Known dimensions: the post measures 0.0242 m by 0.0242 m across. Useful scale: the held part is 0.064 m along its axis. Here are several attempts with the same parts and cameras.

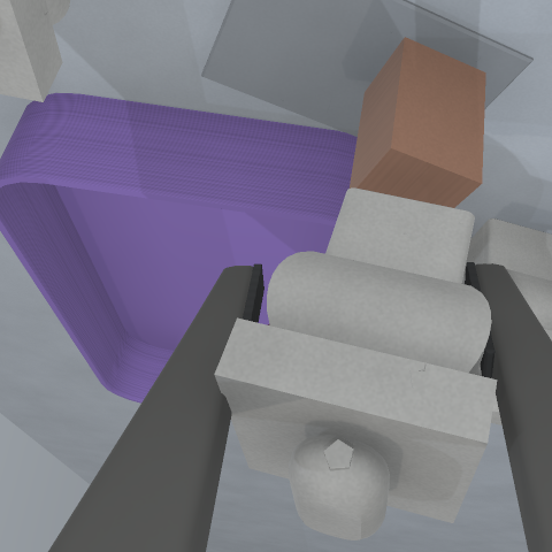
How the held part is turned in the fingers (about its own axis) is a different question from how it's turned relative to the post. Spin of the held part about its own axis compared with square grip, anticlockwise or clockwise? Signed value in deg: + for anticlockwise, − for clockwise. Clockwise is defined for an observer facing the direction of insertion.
-1

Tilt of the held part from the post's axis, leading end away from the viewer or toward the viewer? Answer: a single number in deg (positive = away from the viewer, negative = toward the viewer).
3

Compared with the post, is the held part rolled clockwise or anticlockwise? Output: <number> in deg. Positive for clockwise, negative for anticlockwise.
-25

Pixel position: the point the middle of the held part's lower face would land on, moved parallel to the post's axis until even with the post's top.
(411,186)

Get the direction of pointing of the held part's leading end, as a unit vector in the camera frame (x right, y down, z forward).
[0.25, -0.77, 0.58]

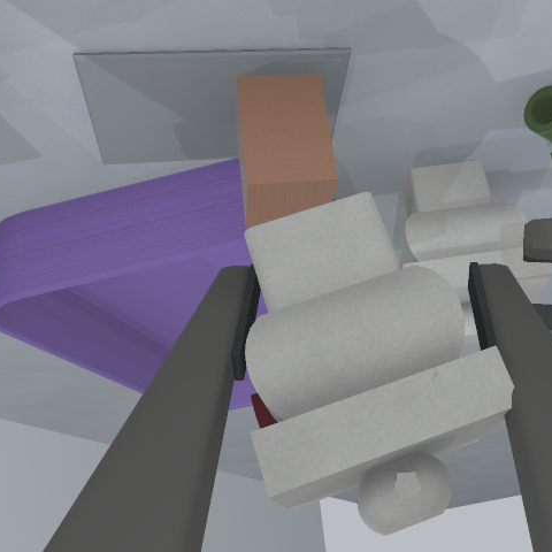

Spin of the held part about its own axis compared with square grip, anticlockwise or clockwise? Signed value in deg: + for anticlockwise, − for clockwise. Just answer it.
-1

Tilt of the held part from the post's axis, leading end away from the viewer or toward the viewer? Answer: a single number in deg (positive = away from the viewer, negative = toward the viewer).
-3

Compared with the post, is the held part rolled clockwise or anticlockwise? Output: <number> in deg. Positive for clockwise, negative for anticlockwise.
-9

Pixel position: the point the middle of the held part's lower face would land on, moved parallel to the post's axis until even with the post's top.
(298,144)

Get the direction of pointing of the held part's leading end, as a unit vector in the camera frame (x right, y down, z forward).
[-0.33, -0.86, 0.40]

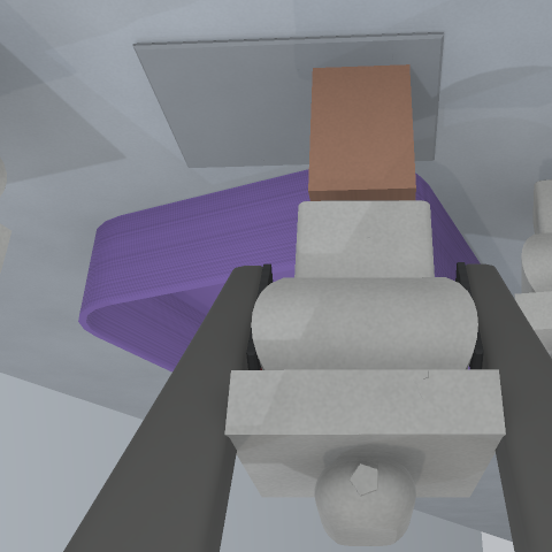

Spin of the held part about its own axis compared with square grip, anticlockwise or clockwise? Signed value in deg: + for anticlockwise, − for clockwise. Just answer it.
0

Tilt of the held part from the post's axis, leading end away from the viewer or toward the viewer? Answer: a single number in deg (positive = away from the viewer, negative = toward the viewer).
3

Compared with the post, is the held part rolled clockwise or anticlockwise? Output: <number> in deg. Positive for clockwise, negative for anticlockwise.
2

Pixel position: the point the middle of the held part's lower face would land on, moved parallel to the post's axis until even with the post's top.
(364,210)

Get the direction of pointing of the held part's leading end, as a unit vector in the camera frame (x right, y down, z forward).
[0.00, -0.84, 0.54]

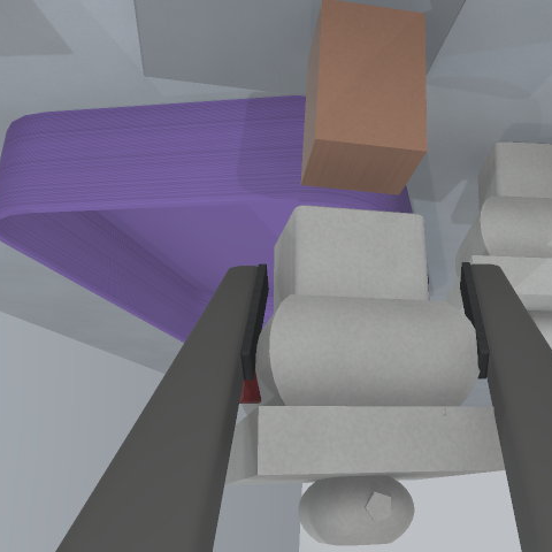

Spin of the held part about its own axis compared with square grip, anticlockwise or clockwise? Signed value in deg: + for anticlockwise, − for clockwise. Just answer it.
-17

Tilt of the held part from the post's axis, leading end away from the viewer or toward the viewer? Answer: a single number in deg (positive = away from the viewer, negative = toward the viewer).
0

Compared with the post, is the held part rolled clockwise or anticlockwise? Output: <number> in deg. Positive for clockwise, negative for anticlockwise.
5

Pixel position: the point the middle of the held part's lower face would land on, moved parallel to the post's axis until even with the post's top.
(346,181)

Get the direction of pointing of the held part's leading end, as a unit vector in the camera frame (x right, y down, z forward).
[-0.03, -0.93, 0.38]

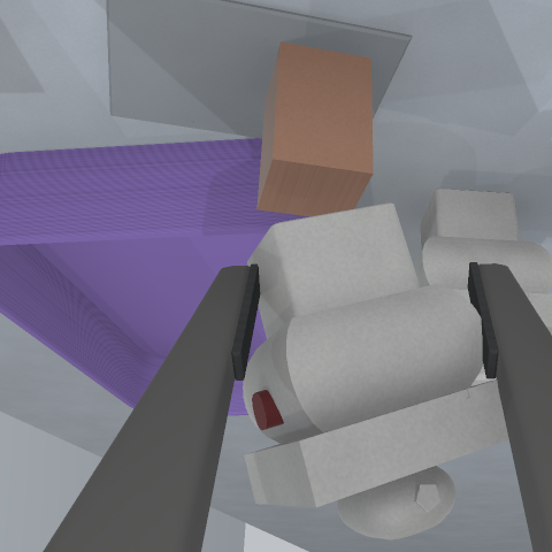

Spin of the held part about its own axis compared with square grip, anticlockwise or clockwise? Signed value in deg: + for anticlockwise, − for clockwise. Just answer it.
-20

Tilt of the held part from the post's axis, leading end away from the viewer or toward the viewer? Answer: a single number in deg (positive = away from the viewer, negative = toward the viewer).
-13

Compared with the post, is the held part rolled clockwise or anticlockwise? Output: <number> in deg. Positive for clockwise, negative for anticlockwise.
2

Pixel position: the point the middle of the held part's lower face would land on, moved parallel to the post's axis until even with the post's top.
(319,174)

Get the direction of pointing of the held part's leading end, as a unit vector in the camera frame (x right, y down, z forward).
[-0.28, -0.92, 0.26]

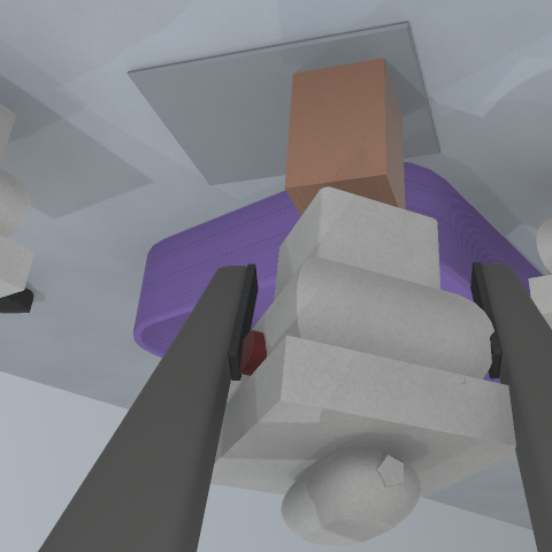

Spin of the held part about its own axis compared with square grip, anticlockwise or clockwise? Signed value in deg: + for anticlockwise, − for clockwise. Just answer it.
-26

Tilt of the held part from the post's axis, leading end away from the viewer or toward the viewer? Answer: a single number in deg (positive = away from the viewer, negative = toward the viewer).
4

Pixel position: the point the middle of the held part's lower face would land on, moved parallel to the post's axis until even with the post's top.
(356,200)

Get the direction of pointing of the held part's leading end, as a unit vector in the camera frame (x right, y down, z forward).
[0.03, -0.80, 0.59]

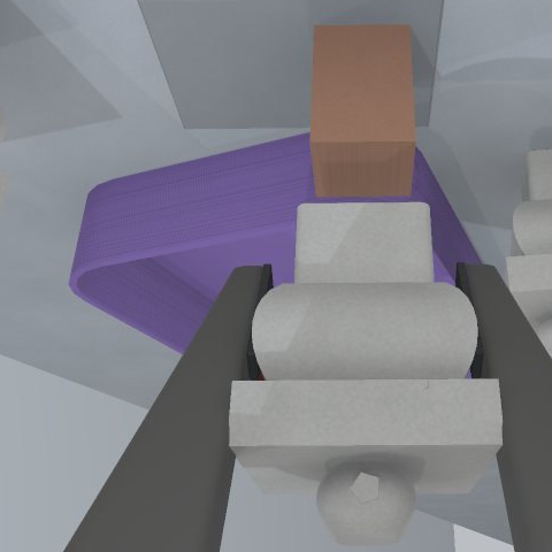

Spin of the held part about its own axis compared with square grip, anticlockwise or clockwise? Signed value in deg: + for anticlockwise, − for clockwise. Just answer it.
0

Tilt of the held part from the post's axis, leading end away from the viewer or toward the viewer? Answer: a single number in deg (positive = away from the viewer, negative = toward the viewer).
0

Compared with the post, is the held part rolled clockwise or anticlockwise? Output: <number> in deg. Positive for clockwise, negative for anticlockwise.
0

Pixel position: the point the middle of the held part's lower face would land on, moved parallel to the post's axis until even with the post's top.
(363,170)

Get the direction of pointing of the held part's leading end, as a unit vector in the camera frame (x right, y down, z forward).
[0.00, -0.86, 0.50]

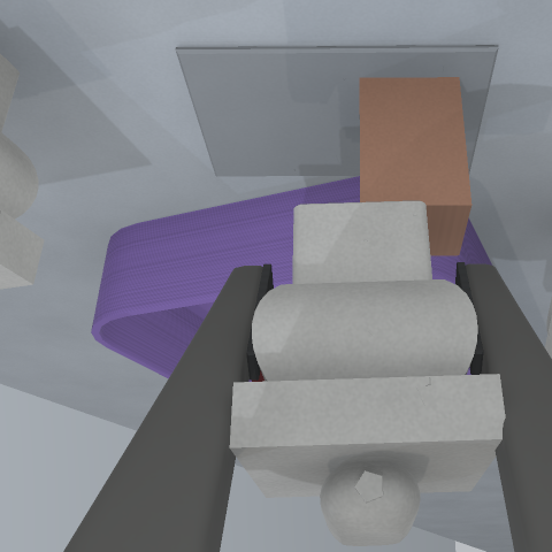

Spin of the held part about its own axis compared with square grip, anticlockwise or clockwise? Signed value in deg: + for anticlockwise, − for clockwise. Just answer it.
0

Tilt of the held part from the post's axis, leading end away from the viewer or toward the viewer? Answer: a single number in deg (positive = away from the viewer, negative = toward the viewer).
0

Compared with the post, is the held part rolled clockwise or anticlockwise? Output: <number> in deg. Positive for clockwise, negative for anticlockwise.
0

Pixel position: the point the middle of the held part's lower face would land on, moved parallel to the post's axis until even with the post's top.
(360,231)

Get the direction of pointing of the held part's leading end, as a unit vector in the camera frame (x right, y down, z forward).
[-0.03, -0.86, 0.51]
